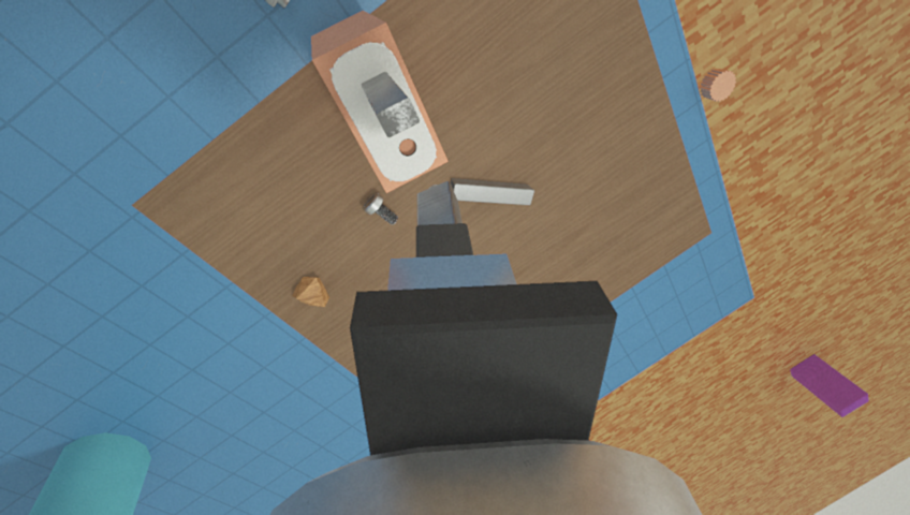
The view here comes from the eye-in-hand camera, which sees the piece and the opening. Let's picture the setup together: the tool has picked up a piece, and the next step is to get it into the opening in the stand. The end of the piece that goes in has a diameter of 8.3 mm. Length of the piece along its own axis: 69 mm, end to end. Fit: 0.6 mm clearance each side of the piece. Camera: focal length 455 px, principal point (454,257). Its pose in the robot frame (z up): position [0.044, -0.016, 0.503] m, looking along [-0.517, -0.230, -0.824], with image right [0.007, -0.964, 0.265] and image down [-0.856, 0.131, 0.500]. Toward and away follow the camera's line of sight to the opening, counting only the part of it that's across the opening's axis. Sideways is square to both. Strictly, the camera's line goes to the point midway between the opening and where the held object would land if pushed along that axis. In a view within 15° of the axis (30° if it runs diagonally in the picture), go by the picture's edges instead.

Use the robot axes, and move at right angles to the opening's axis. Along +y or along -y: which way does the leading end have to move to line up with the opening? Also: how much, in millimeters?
-y, 0.1 mm
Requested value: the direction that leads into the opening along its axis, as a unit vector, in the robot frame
[0.00, 0.00, -1.00]
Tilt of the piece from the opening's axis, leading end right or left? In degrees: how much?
Right, 10°
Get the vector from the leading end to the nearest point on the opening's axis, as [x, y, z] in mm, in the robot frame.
[-1.7, -0.1, 0.0]
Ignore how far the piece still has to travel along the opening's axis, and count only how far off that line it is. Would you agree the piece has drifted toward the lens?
Yes
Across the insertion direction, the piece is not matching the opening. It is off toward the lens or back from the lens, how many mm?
Toward the lens, 1.5 mm.
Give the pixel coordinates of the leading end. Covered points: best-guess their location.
(437,193)
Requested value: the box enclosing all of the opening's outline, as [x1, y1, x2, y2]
[399, 139, 416, 156]
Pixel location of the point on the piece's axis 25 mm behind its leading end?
(439,219)
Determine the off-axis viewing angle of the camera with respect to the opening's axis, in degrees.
20°
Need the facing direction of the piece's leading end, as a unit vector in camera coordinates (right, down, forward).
[-0.07, -0.52, 0.85]
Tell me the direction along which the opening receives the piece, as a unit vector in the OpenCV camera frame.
[-0.26, -0.50, 0.82]
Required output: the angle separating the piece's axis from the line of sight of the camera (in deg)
23°
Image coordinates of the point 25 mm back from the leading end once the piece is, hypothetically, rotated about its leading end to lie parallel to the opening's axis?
(452,218)
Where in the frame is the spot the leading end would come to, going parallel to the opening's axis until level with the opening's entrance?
(407,144)
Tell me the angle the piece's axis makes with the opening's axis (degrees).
11°
